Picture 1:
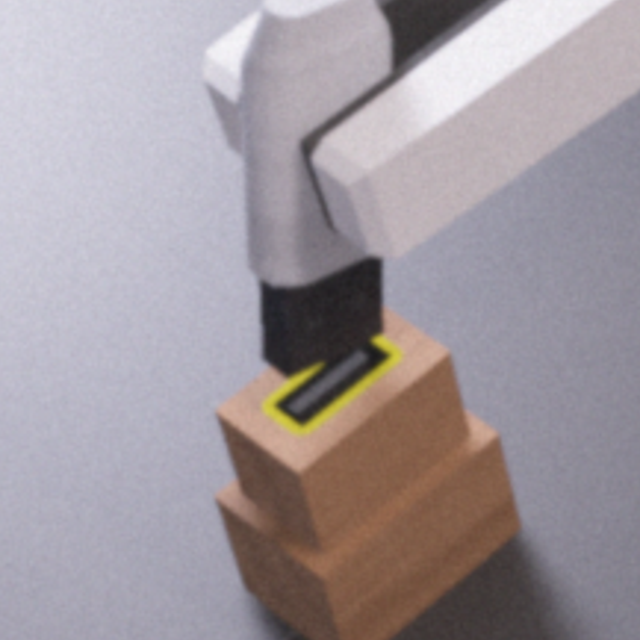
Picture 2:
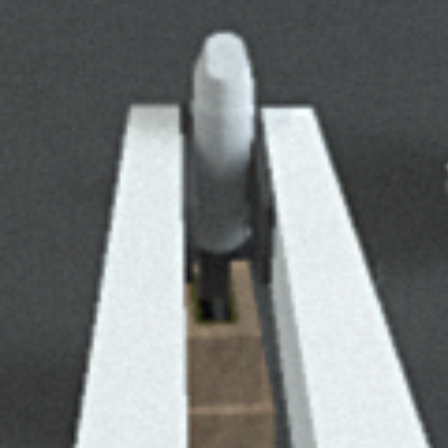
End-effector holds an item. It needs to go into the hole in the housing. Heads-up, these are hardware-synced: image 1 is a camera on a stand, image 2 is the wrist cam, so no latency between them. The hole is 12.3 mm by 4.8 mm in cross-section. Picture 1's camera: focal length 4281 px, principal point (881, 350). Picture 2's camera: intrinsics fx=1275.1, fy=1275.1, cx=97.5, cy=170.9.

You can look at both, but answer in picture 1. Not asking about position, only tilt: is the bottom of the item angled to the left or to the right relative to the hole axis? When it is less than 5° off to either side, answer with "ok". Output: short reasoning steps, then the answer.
Bottom at (323, 347)
30 mm back along its center line: (316, 97)
If it were straight, that would be at (262, 135)
The difference has a component of 62.4 px to the right
At about 10.72 px/mm, that's 62.4 / 10.72 = 5.8 mm
Its tail end leans asin(5.8 / 30) = 11° that way, so its bottom points to the left
Answer: Left
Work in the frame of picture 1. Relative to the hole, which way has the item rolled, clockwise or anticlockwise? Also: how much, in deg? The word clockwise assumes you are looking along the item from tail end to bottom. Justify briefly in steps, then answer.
Across its bottom, its midline runs from (274, 371) to (371, 324)
Matched to the hole, that would run from (276, 373) to (369, 323)
So it's rolled about 3° clockwise
Answer: Clockwise, 3°
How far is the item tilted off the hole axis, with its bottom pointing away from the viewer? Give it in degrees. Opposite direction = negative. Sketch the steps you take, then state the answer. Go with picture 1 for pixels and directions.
Bottom at (323, 347)
30 mm back along its center line: (316, 97)
If it were straight, that would be at (262, 135)
The difference has a component of 29.3 px away from the viewer
At about 7.35 px/mm, that's 29.3 / 7.35 = 4.0 mm
Its tail end leans asin(4.0 / 30) = 8° that way, so its bottom points toward the viewer
Answer: -8
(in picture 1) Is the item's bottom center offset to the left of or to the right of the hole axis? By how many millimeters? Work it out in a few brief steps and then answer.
Bottom at (323, 347), hole at (332, 380)
Gap along the axis ≈ 5.0 mm
Pushed straight in, it lands at (332, 381)
Its miss has a component of 0.1 px to the right
Scale that way ≈ 10.12 px/mm
Offset = 0.1 / 10.12 = 0.0 mm
Answer: 0.0 mm
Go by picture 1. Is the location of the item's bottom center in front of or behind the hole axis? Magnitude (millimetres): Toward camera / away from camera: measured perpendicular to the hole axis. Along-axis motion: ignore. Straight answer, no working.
0.0 mm
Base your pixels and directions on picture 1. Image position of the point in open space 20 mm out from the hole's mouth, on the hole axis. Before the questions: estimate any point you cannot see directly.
(293, 244)
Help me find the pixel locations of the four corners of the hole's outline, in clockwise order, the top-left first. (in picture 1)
(270, 405), (362, 333), (394, 356), (302, 429)
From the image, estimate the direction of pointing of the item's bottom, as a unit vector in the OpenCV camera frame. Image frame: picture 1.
[-0.06, 0.79, 0.61]
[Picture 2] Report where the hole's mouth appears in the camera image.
(213, 298)
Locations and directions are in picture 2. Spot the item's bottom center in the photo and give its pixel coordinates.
(212, 271)
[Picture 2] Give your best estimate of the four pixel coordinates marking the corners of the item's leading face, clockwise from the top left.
(197, 243), (226, 243), (228, 301), (198, 300)
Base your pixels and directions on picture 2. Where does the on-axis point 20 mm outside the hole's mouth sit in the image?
(213, 187)
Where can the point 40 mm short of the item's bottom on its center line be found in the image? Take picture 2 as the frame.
(224, 66)
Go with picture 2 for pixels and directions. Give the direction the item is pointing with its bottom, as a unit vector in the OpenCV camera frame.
[0.02, 0.73, 0.68]
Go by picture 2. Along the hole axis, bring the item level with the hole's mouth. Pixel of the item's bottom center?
(212, 298)
